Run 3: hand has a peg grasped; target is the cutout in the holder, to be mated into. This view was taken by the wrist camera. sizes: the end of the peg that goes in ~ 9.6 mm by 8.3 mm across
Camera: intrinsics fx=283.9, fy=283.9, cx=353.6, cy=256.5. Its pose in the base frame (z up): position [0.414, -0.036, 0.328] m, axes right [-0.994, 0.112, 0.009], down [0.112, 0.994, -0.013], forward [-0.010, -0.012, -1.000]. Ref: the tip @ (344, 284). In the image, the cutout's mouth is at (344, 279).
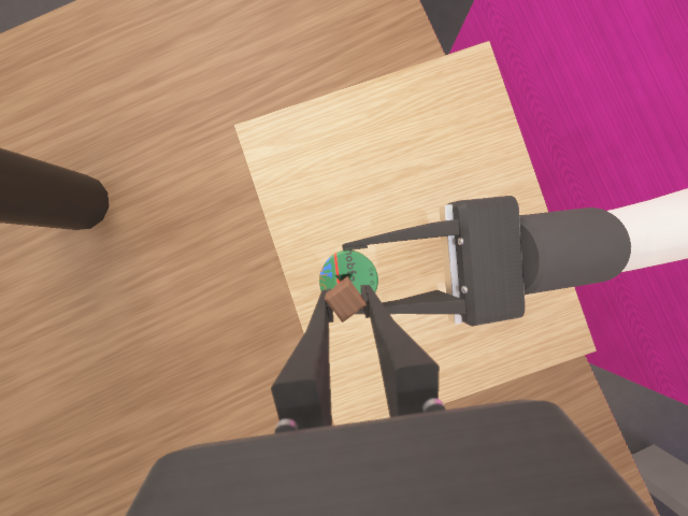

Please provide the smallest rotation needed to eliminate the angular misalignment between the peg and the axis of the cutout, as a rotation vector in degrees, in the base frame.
[0, 0, 0]
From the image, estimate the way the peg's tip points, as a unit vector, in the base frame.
[0.03, -0.09, -1.00]
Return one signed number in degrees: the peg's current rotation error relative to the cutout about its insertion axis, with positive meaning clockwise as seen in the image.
-30
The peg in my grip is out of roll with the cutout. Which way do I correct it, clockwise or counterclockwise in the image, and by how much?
Clockwise, by 30°.
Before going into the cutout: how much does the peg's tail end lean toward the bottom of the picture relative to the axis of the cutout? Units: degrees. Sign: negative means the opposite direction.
0
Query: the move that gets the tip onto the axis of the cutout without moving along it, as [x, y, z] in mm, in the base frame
[-0.5, 0.1, 0.0]
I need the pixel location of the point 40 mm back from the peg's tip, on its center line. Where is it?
(345, 300)
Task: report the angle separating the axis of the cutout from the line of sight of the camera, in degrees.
9°
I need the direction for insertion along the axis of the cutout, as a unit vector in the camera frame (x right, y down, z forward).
[-0.05, -0.07, 1.00]
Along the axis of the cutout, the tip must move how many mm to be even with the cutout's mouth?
Hard to tell when looking along the axis: roughly 18 to 38 mm. A look from the side would help.
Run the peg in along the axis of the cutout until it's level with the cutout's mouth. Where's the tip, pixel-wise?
(343, 279)
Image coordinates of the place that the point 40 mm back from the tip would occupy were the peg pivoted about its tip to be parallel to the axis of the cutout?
(345, 300)
